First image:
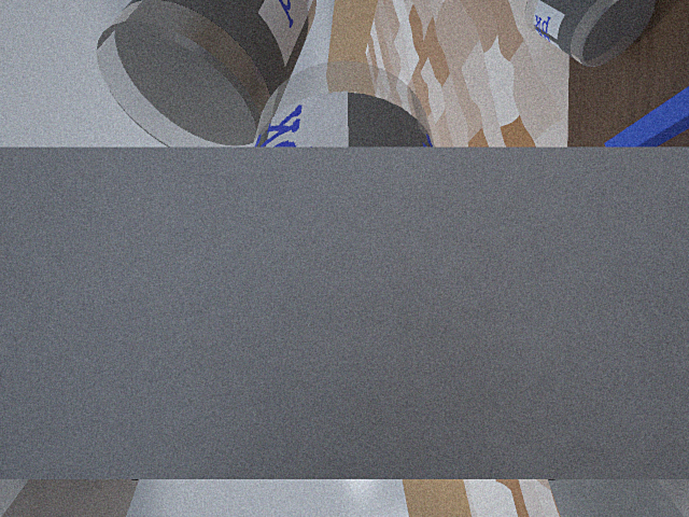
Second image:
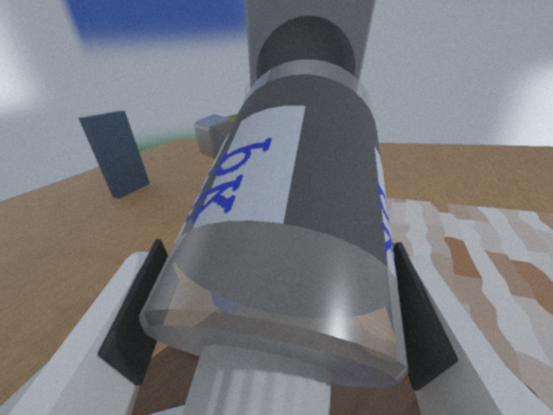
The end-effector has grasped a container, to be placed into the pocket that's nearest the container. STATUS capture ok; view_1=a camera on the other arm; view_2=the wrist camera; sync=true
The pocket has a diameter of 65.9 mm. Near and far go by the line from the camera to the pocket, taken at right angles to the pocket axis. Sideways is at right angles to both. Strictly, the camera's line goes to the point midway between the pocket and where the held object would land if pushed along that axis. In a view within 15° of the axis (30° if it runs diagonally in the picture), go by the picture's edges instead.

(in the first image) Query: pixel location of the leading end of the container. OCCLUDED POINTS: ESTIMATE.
(184, 112)
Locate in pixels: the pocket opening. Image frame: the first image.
(98, 258)
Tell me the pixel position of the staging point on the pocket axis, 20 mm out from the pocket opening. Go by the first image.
(127, 206)
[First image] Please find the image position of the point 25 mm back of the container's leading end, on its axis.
(208, 72)
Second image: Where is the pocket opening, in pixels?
(304, 77)
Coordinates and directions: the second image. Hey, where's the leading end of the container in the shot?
(305, 127)
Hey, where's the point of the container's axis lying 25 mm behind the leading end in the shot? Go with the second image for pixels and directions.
(299, 162)
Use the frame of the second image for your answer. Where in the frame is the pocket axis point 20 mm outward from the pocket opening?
(307, 86)
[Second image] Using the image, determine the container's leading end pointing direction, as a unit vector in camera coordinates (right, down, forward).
[0.17, -0.77, 0.61]
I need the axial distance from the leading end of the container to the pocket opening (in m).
0.0671 m
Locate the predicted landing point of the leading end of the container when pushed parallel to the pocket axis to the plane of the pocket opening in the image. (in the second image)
(298, 87)
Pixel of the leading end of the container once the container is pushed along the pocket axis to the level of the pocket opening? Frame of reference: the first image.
(111, 249)
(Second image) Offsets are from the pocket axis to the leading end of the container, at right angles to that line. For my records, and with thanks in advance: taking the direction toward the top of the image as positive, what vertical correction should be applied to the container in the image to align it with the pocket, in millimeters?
+5.9 mm
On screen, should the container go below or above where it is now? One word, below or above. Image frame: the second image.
above
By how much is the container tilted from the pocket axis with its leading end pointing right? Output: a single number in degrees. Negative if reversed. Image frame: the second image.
9
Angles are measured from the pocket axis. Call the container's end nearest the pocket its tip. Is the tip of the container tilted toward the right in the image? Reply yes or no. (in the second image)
yes
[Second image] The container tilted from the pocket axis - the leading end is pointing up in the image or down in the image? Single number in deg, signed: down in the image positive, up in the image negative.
-11
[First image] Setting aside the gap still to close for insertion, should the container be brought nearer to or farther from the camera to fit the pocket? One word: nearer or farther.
farther
